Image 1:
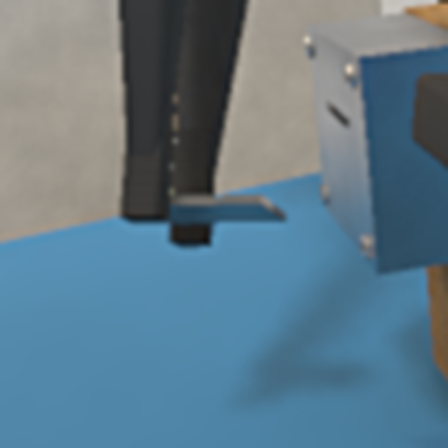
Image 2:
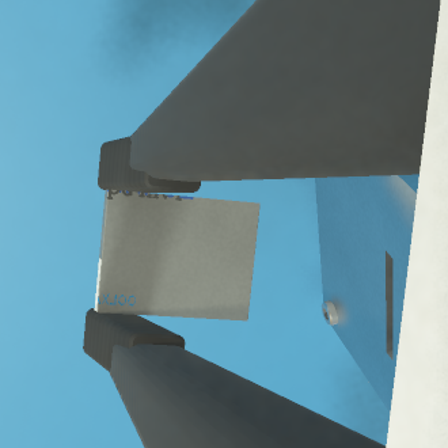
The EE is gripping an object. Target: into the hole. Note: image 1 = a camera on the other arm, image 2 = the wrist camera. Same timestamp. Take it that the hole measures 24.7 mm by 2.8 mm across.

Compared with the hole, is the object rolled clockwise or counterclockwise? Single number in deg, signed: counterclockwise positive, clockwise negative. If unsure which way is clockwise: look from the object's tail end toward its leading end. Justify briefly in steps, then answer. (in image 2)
Across its leading end, its midline runs from (246, 320) to (258, 203)
Matched to the hole, that would run from (234, 309) to (271, 211)
So it's rolled about 29° counterclockwise
Final answer: 29
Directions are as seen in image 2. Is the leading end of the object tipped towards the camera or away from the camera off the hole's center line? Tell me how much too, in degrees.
17 degrees away
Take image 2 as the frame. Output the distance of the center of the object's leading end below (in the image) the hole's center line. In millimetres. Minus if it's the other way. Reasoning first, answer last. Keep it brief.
Leading end at (252, 262), hole at (389, 308)
Gap along the axis ≈ 18.1 mm
Pushed straight in, it lands at (338, 237)
Its miss has a component of 82.3 px up in the image
Scale that way ≈ 5.23 px/mm
Offset = 82.3 / 5.23 = 15.7 mm
Final answer: -15.7
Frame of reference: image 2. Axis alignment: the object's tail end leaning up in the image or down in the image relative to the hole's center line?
Up
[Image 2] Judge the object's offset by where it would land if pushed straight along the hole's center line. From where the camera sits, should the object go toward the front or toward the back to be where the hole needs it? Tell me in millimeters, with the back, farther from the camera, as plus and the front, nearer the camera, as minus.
-15.1 mm
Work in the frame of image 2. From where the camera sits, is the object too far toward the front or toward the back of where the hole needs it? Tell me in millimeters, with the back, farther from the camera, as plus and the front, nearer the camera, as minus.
+15.1 mm
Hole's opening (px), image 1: (338, 115)
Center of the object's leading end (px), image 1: (274, 208)
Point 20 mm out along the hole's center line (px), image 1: (259, 126)
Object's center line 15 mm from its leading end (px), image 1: (216, 209)
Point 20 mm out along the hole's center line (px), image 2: (282, 338)
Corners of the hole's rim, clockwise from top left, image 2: (385, 250), (393, 259), (393, 361), (386, 351)
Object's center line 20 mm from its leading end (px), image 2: (159, 255)
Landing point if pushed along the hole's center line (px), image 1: (344, 197)
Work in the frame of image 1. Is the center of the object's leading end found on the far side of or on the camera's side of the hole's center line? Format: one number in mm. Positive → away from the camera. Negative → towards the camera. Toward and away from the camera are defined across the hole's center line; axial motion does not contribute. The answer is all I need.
7.3
